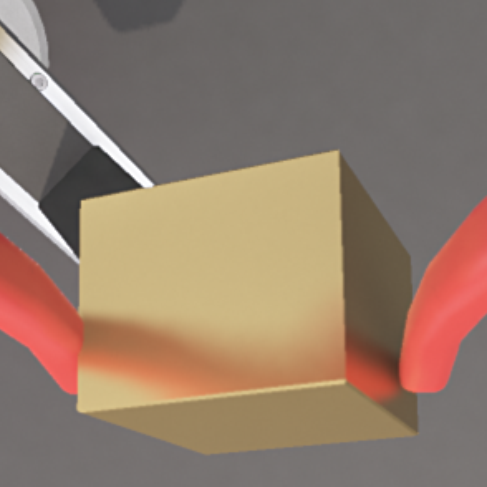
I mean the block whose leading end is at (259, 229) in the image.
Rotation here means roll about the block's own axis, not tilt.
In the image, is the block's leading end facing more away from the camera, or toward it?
Away

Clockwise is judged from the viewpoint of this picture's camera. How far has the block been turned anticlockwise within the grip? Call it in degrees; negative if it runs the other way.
18

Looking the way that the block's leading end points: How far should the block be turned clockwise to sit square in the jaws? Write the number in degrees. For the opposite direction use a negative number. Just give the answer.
18

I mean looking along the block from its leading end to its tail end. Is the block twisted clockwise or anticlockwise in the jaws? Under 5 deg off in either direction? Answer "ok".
Clockwise

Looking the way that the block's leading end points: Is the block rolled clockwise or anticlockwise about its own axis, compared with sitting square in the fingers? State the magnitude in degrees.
18 deg anticlockwise
